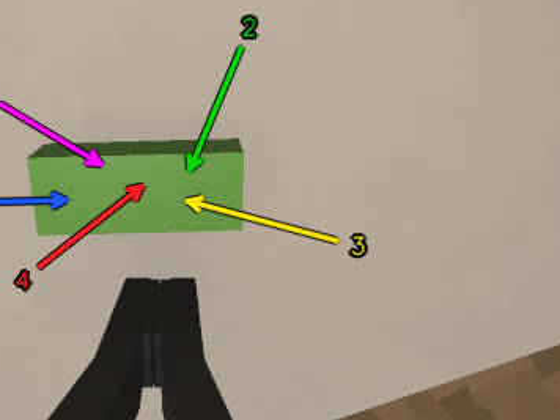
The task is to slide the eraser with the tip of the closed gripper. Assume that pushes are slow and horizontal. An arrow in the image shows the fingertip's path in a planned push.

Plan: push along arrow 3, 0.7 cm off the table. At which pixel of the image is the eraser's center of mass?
(141, 185)

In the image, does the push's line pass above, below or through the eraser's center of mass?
Through it

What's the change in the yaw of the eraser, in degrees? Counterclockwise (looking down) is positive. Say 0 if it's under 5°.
0
